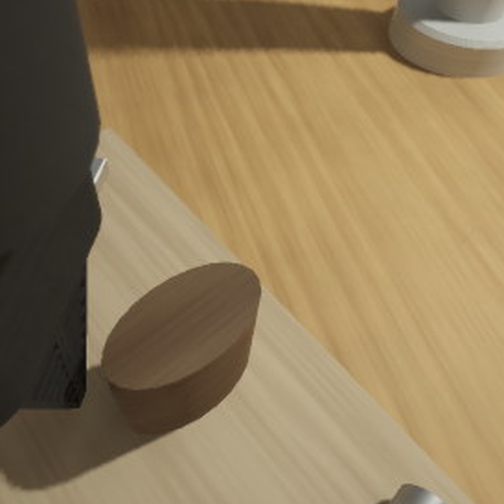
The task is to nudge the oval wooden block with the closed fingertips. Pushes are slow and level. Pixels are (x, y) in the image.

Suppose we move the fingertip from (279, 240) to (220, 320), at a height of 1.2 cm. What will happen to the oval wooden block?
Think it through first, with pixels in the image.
In the image, it goes mostly down.
The center of mass is at (186, 352). Projected to the push's height, it's at (187, 364).
The push's line passes through the center of mass.
Pushing down, through the center of mass, slides it with almost no turn.
Answer: It slides along with almost no turn.
